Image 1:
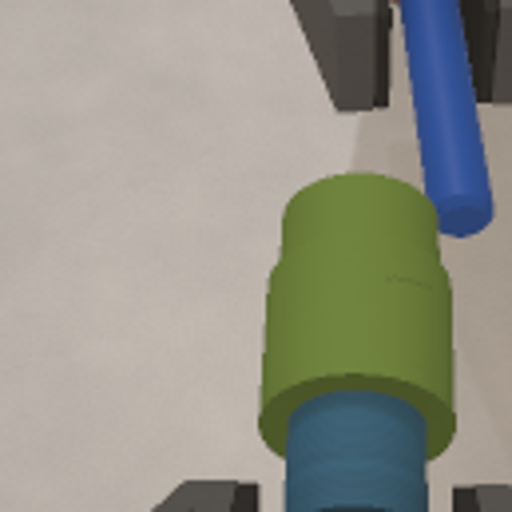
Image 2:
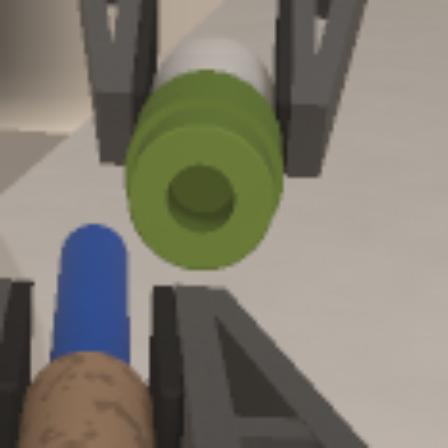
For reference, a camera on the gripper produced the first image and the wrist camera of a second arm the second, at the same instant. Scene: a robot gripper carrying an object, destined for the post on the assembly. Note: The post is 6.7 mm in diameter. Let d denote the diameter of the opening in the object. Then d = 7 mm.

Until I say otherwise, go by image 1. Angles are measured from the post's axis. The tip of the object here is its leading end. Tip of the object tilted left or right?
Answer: Right

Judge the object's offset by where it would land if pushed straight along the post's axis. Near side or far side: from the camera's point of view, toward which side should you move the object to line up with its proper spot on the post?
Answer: Far side

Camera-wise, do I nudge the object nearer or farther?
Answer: farther

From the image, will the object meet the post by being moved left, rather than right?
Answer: No
